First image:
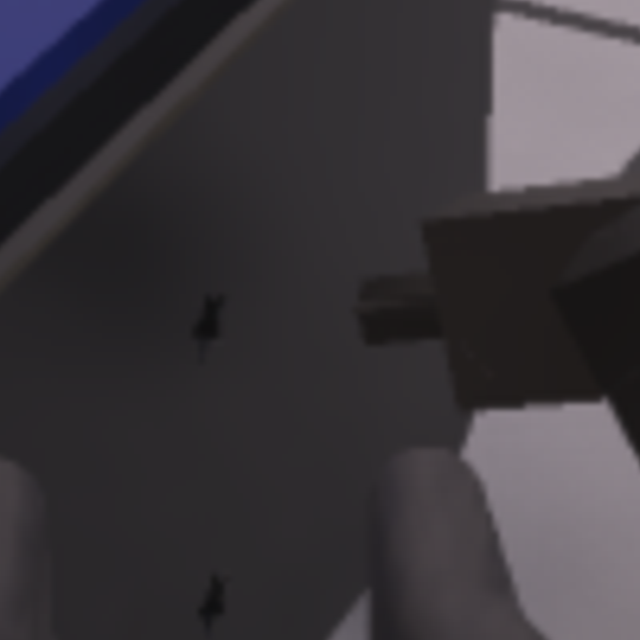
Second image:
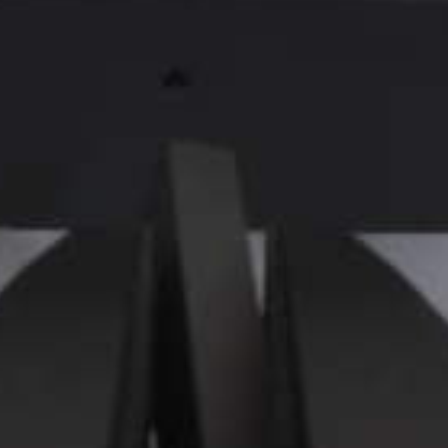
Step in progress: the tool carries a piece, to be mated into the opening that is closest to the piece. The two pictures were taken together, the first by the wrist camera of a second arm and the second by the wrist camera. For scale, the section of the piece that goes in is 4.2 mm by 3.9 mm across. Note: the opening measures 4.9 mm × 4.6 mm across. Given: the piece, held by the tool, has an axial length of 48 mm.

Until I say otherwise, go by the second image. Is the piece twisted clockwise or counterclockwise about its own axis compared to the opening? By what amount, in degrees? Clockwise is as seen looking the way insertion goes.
Unclear from this view: probably between 29° clockwise and 1° clockwise. I'd look again from closer, or from another side.
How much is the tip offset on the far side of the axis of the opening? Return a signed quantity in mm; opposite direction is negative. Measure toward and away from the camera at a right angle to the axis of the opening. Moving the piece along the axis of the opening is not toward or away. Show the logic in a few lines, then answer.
The second image: tip at [178, 146], opening at [175, 81]
The first image: tip at [367, 312], opening at [209, 324]
Let g be the gap along the axis, d the offset away from the second image's camera, and s the offset to the right in the second image
s ≈ 0.2 mm
In the second image it looks 7.0 mm out along the axis: 0.83 g + 0.55 d = 7.0
In the first image it looks -3.0 mm across the axis (down is positive): 0.78 d - 0.62 s = -3.0
Solving: g = 10.9 mm, d = -3.7 mm
So: -3.7
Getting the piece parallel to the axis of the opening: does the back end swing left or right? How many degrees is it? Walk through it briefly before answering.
Tip at [178, 146]
30 mm back along its center line: [206, 365]
If it were straight, that would be at [182, 418]
The difference has a component of 23.3 px right
At about 10.93 px/mm, that's 23.3 / 10.93 = 2.1 mm
Its back end leans asin(2.1 / 30) = 4° that way, so its tip points left
So: left, 4°
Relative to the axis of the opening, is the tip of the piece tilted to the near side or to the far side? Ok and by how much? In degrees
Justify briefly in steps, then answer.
If it were straight, the piece would be seen about 60° from end-on
It's seen about 41° from end-on
Its back end leans 60 - 41 = 19° to the near side, so its tip points to the far side
So: far side, 19°
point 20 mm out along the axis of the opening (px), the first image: [504, 397]
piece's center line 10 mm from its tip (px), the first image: [516, 297]
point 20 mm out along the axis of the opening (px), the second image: [178, 238]
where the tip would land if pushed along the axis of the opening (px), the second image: [177, 63]
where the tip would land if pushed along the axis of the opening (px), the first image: [208, 274]
